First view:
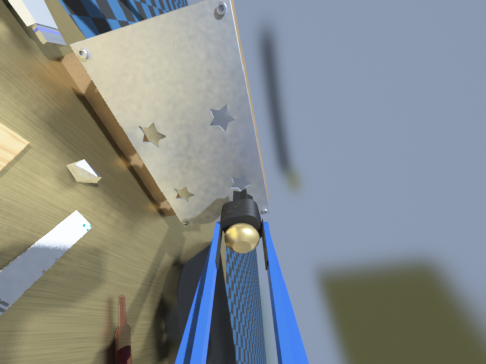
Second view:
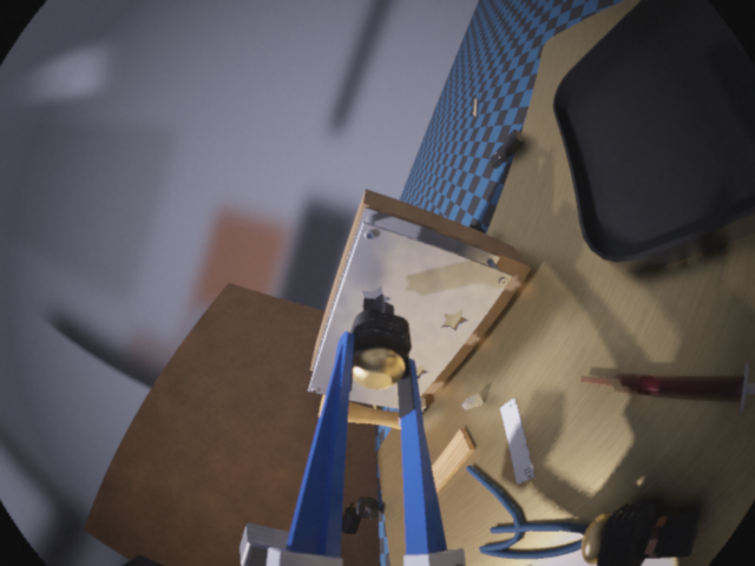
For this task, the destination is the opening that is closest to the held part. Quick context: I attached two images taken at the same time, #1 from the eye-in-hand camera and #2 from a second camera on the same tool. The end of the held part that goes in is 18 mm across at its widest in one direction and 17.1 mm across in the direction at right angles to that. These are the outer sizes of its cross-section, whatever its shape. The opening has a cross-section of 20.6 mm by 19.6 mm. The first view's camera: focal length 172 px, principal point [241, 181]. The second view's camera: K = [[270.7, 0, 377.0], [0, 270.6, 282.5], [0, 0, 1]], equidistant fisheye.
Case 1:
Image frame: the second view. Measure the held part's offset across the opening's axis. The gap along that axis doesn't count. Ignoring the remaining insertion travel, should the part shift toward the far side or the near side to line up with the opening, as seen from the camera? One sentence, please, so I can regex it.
It should shift toward the far side.

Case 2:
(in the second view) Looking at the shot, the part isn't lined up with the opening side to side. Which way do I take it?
Left

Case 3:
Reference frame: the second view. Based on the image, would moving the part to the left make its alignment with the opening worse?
No
